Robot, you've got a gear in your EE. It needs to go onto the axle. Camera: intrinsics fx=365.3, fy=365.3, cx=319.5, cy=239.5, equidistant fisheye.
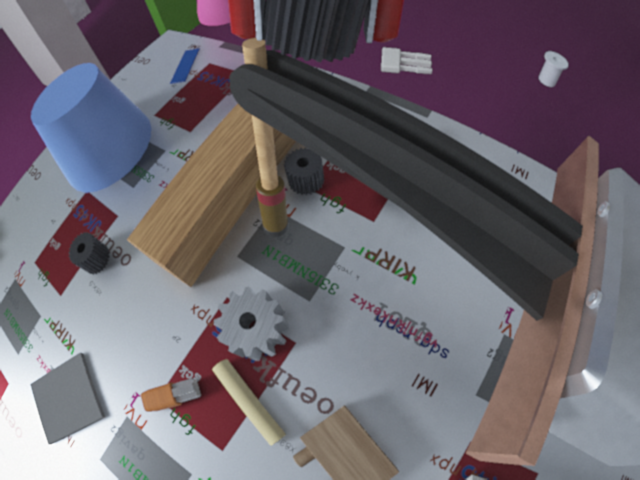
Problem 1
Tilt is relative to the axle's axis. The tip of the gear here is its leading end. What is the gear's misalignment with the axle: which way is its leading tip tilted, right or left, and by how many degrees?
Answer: Left, 9 degrees
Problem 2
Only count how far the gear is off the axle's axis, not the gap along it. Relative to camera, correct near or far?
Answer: Far
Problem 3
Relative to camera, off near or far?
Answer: Near
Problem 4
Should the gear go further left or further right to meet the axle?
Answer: left
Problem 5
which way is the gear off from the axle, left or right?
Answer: right
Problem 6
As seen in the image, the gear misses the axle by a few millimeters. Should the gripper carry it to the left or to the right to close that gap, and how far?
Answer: To the left, 16 mm
